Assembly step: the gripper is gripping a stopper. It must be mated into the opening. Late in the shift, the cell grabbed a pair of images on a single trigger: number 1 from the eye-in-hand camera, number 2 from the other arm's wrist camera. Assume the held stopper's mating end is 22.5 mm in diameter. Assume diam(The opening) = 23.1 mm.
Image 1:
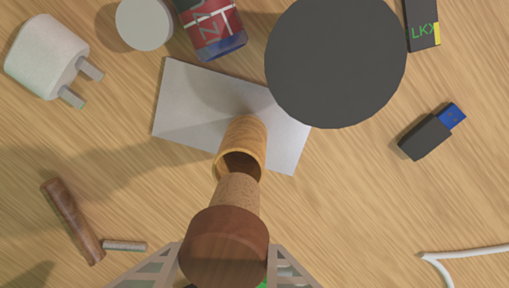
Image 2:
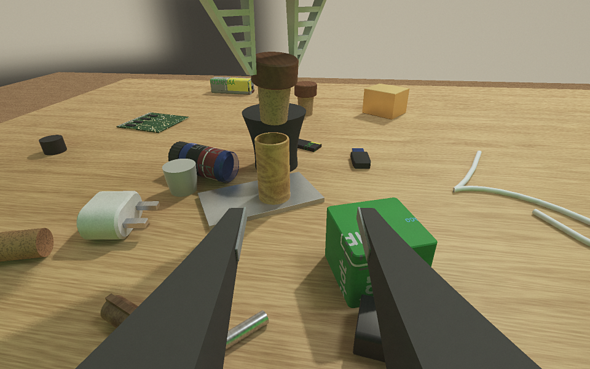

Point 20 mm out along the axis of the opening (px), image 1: (232, 193)

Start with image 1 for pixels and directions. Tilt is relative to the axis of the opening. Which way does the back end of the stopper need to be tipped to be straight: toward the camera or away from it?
The back end needs to be tipped toward the camera.

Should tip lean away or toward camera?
away
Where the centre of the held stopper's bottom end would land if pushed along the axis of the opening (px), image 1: (241, 174)
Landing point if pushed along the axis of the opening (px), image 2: (274, 138)
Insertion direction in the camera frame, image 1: [0.05, -0.39, 0.92]
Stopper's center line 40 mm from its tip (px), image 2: (274, 63)
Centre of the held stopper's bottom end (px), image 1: (238, 190)
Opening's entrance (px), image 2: (271, 138)

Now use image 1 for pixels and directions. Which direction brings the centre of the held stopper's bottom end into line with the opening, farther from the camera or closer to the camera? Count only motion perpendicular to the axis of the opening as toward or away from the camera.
Closer

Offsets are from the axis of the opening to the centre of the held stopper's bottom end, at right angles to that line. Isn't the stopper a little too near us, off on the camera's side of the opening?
No
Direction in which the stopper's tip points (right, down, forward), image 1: [0.08, -0.51, 0.86]
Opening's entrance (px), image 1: (237, 172)

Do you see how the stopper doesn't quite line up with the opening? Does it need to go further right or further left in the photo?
It needs to go further left.

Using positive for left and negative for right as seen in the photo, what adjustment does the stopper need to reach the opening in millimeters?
+2.1 mm
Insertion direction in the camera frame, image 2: [0.01, 0.87, 0.49]
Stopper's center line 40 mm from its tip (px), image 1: (223, 259)
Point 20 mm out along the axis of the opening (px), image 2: (270, 112)
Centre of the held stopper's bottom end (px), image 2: (273, 119)
